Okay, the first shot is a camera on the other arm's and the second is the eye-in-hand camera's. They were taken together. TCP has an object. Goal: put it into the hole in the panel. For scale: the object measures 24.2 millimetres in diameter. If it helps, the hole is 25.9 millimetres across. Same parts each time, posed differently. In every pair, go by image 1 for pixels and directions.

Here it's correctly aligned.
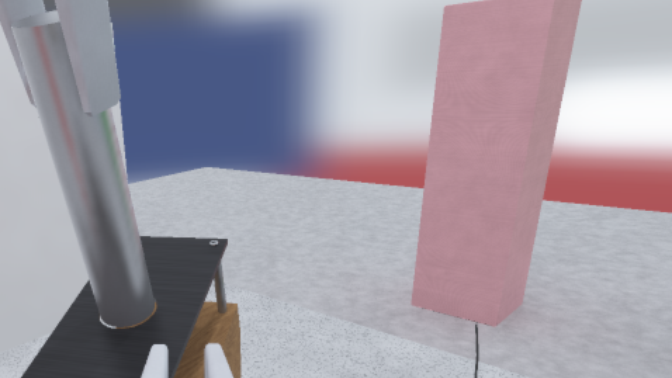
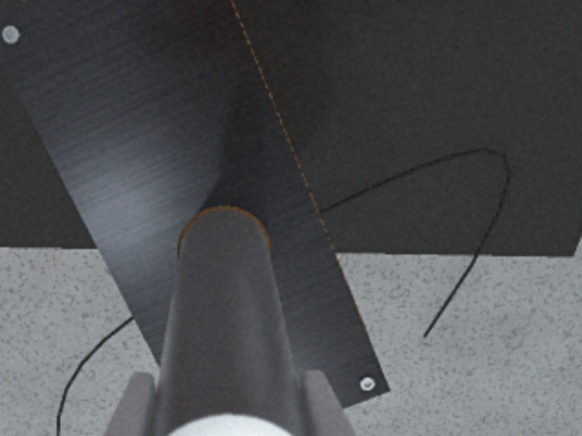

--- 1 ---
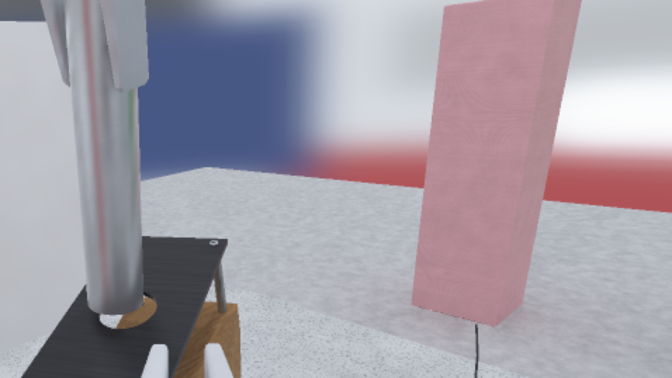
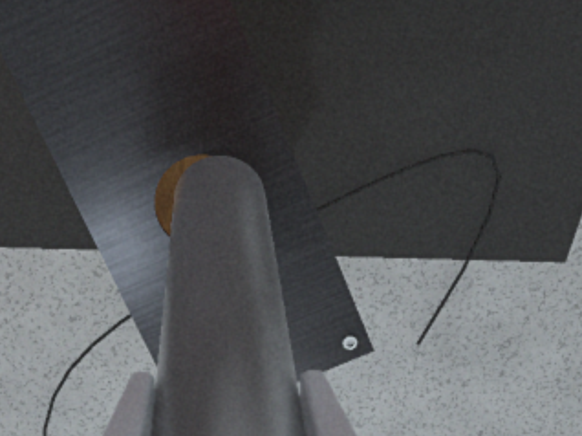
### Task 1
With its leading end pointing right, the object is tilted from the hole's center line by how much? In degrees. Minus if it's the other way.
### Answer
-11
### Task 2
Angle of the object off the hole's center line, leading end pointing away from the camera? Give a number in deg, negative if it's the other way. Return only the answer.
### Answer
-9
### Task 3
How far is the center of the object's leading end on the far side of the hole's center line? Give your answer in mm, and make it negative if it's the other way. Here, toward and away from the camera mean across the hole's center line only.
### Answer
3.0
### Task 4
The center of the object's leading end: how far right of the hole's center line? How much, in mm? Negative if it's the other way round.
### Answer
-4.0
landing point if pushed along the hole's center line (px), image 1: [117, 307]

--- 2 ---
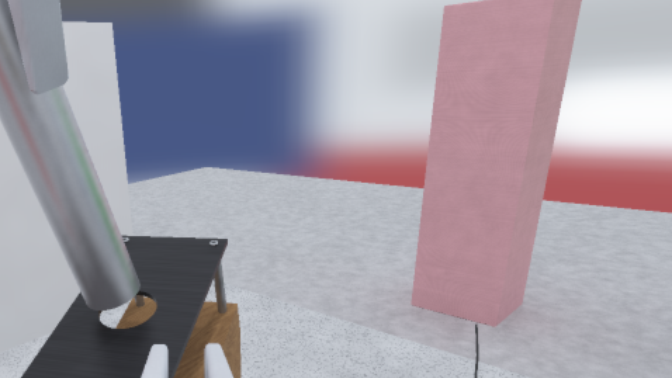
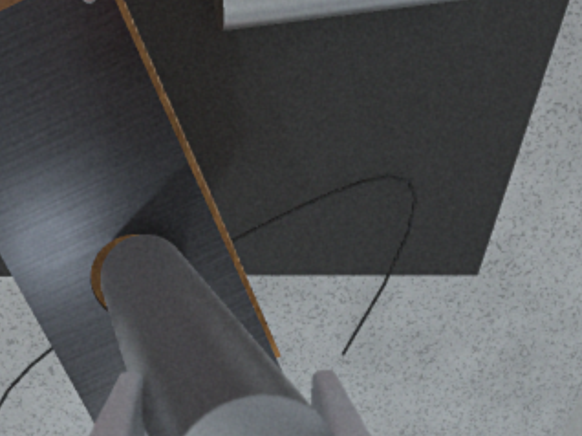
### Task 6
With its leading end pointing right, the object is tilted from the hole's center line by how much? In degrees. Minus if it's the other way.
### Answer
7
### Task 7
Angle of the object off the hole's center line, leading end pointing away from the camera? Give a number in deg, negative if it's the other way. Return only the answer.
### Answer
-5
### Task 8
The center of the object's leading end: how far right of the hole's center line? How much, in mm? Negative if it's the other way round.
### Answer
-4.1
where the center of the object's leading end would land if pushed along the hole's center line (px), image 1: [118, 310]

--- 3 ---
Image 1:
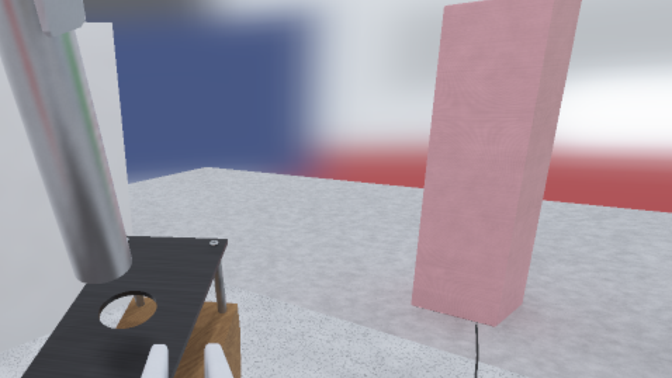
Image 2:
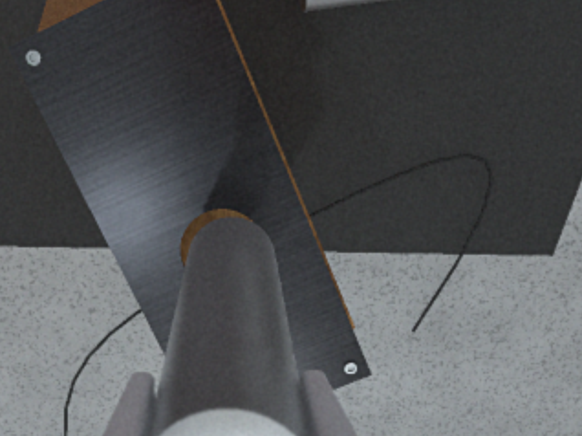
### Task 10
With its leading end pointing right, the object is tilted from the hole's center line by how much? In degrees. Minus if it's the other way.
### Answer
1
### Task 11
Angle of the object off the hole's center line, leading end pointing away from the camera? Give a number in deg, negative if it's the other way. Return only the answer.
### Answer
2
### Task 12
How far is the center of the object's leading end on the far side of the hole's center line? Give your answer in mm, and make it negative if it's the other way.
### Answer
-0.5
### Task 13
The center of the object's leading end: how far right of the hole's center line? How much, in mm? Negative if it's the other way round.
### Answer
-5.1
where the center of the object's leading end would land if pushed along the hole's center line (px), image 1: [116, 312]

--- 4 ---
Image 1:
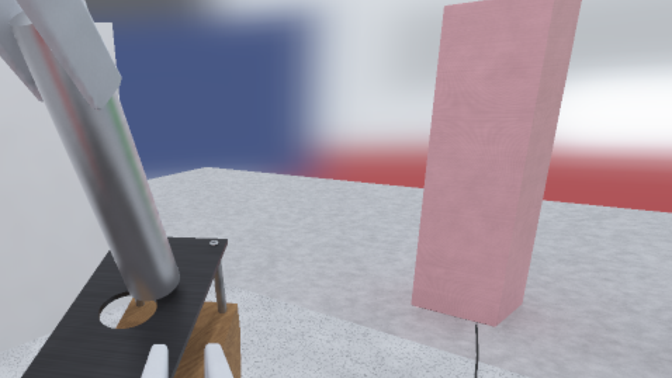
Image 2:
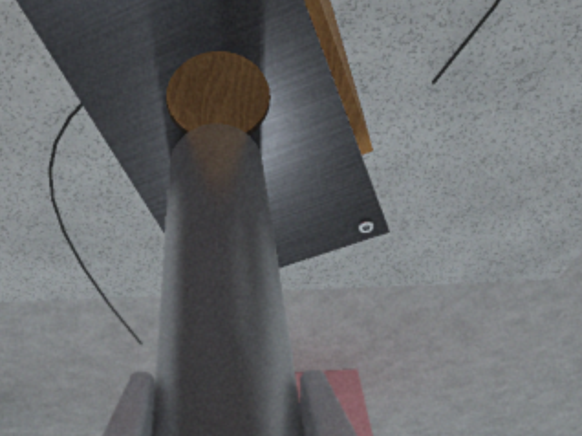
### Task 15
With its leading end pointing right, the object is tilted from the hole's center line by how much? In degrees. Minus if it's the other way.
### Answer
7
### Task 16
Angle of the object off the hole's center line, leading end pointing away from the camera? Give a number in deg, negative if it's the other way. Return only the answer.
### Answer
5
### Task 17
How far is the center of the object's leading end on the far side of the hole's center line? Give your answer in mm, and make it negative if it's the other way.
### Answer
10.3
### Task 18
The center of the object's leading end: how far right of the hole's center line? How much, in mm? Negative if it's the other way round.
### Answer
14.1
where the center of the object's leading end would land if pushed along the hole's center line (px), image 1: [155, 288]
